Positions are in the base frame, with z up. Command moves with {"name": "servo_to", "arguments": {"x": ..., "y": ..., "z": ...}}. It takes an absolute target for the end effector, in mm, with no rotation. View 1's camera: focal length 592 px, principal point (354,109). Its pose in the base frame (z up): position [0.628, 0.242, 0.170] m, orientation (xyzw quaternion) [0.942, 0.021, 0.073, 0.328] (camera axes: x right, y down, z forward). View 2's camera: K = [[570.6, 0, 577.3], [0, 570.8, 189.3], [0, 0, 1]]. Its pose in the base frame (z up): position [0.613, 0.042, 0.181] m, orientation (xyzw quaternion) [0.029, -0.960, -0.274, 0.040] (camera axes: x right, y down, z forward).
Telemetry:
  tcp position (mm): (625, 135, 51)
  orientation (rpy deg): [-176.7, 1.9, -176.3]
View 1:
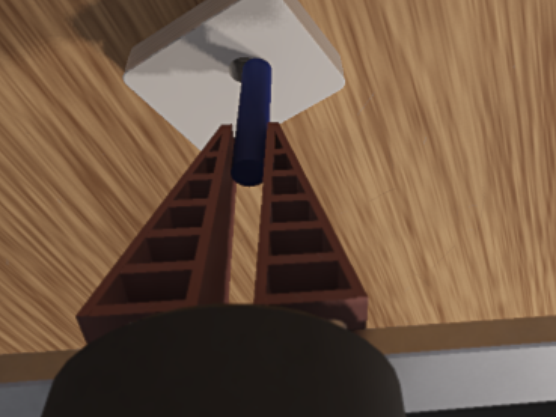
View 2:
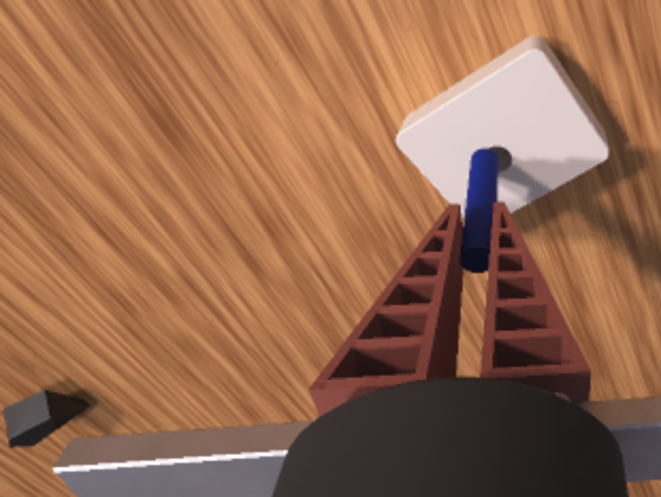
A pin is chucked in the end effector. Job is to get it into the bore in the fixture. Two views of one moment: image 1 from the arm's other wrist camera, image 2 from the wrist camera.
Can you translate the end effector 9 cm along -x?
{"name": "servo_to", "arguments": {"x": 535, "y": 135, "z": 51}}
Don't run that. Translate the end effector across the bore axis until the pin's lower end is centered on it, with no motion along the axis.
{"name": "servo_to", "arguments": {"x": 621, "y": 135, "z": 51}}
